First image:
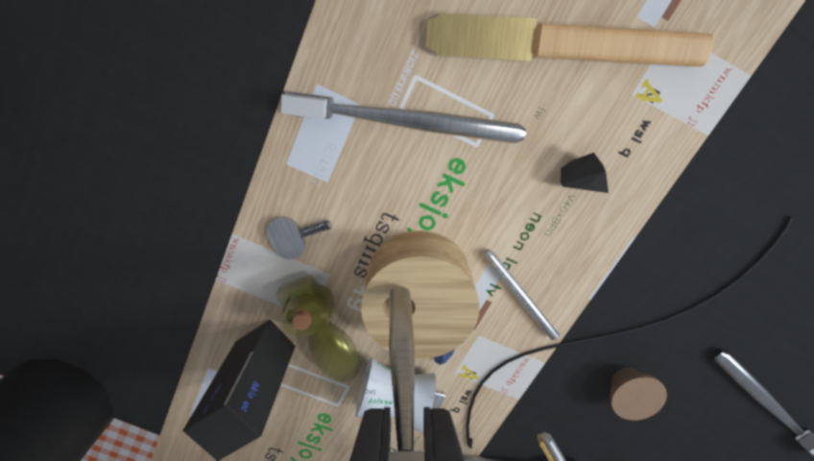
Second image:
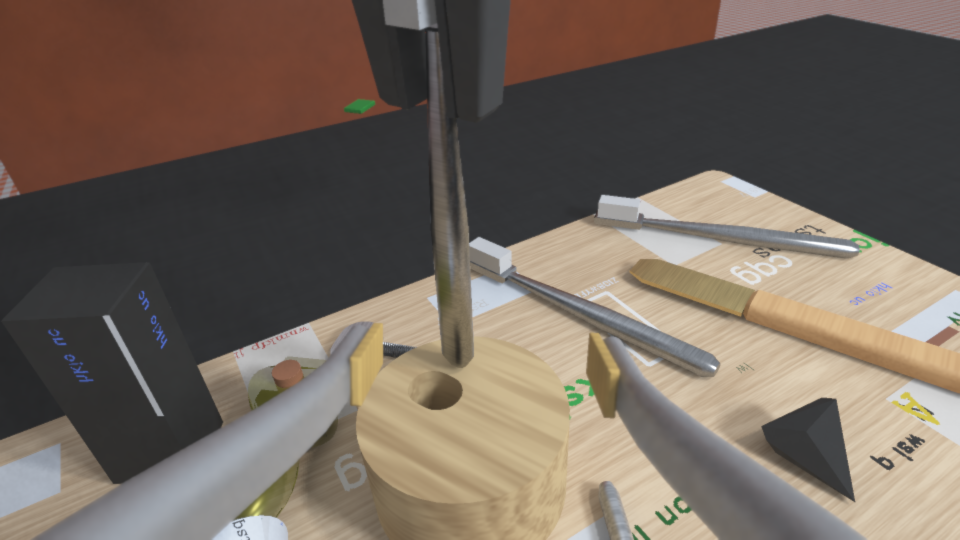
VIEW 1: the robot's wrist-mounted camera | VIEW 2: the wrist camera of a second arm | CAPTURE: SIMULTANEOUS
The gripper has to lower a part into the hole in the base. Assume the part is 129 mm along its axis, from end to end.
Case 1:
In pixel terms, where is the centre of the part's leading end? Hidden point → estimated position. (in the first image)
[399, 290]
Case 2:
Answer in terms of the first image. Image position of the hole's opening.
[398, 307]
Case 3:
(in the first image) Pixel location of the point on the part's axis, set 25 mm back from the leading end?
[400, 316]
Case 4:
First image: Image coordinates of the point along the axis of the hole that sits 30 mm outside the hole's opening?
[397, 341]
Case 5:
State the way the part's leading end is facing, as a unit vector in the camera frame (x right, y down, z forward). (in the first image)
[-0.03, -0.37, 0.93]
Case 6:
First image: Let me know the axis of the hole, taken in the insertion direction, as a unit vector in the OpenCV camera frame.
[0.00, -0.37, 0.93]
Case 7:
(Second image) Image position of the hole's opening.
[435, 389]
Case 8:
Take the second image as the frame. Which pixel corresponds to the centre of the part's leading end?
[458, 361]
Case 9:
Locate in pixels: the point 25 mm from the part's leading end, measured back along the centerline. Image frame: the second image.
[454, 302]
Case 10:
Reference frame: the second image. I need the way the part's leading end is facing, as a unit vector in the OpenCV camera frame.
[0.03, 0.80, 0.60]
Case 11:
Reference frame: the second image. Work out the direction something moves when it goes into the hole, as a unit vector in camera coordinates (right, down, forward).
[0.05, 0.81, 0.58]
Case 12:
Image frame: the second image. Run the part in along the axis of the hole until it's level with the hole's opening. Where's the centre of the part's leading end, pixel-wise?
[459, 366]
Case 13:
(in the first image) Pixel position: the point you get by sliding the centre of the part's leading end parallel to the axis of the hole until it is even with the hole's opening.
[399, 288]
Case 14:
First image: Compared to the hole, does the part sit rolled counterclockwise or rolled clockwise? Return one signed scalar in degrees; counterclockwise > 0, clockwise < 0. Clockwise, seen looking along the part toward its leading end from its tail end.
0
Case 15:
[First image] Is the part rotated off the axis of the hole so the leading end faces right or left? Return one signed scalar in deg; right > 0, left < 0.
-2
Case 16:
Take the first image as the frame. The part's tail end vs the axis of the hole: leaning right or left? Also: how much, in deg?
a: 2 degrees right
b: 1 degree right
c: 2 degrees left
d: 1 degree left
a
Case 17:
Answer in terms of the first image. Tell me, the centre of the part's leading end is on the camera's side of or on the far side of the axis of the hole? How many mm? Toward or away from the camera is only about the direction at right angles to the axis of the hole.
12.2 mm to the camera's side
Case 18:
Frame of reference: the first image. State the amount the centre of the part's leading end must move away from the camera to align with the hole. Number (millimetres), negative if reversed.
+12.2
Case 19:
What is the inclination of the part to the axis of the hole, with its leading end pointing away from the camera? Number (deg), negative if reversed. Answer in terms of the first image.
0
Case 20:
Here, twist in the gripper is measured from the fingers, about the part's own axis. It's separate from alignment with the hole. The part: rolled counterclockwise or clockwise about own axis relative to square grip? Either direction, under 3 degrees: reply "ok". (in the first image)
ok
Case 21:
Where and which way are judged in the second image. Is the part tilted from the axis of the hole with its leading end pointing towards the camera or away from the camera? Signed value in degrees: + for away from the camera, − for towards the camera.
+1
